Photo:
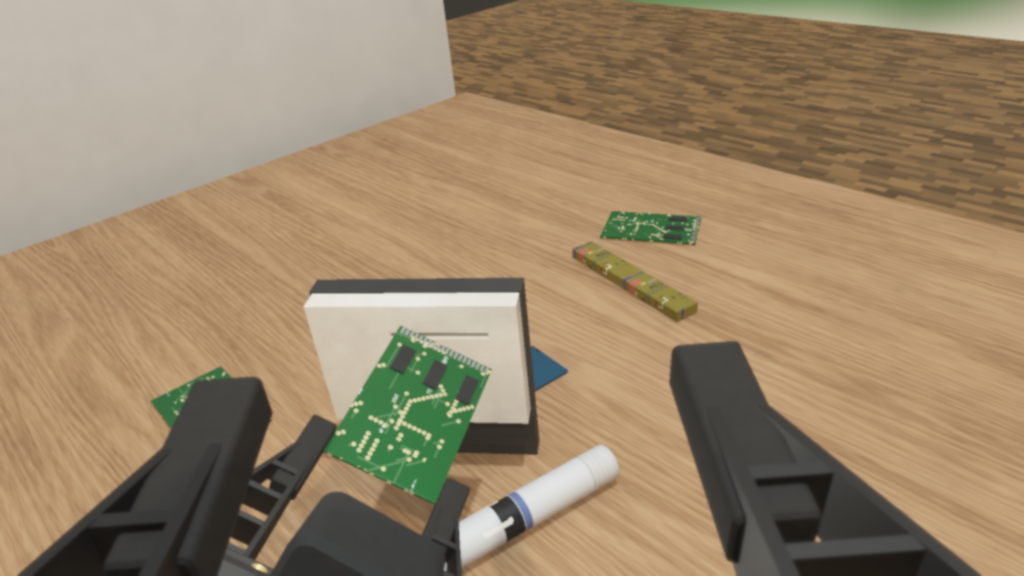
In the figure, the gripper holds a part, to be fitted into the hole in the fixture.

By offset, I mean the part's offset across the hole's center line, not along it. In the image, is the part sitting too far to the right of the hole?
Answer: Yes
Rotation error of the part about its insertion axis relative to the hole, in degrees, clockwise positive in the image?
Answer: +27.3
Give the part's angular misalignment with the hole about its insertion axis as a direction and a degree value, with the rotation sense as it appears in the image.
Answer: clockwise 27.3 deg
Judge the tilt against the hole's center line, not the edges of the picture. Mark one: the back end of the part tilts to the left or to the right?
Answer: left
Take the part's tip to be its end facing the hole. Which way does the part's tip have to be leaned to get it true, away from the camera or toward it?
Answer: Away
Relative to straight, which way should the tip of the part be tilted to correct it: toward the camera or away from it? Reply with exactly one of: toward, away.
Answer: away
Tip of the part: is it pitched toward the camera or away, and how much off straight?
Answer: Toward, 6.6°
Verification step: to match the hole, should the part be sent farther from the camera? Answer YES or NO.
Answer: YES
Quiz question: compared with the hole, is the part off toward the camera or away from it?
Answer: Toward it
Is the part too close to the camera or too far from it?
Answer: Too close
